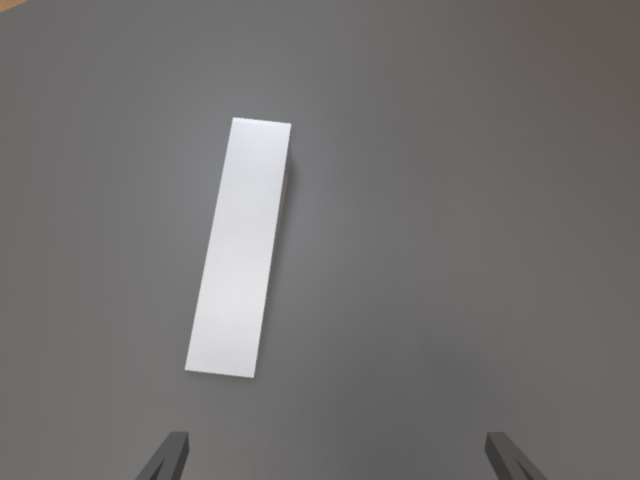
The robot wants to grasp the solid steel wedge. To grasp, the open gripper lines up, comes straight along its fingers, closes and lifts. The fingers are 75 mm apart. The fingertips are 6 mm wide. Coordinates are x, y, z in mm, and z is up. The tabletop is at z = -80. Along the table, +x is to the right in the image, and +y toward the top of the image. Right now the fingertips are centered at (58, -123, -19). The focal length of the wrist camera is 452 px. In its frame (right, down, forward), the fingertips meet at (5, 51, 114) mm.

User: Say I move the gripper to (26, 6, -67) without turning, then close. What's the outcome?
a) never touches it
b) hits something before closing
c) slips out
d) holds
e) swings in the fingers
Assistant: d

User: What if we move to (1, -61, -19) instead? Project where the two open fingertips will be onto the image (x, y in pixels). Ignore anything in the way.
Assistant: (28, 219) and (273, 224)

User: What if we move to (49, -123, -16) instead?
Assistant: (151, 440) and (456, 440)

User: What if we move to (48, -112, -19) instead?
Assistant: (157, 393) and (443, 394)

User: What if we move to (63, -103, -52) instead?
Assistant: (234, 380) and (455, 382)

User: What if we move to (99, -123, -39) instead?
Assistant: (344, 446) and (594, 446)
